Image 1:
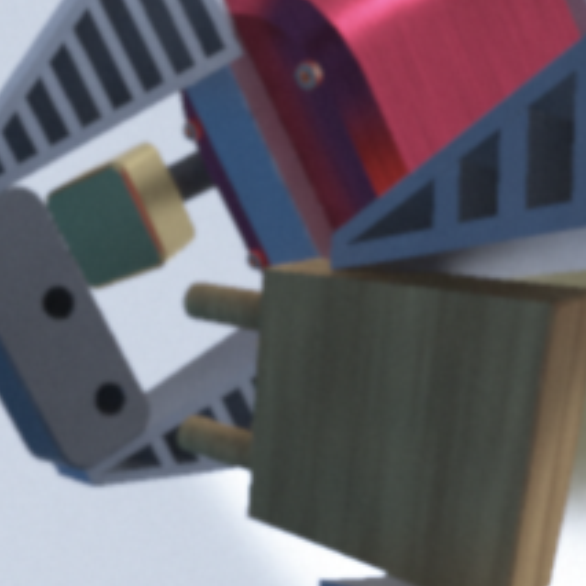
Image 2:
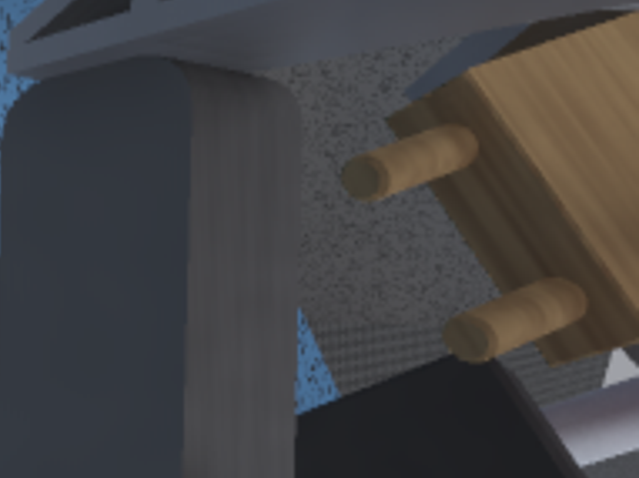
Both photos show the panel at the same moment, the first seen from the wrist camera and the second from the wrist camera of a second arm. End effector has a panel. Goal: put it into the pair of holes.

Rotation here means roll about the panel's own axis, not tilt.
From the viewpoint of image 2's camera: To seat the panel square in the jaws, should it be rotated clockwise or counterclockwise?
counterclockwise
